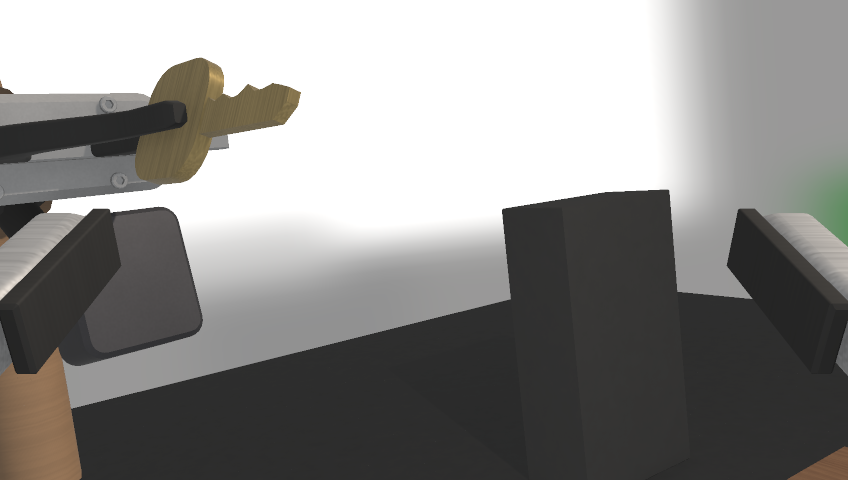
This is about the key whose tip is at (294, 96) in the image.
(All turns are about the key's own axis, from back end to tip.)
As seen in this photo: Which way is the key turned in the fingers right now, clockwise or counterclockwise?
clockwise
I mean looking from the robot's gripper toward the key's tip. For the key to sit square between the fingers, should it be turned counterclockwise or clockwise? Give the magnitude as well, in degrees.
clockwise, 23°
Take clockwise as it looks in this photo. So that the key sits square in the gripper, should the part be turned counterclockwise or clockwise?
counterclockwise
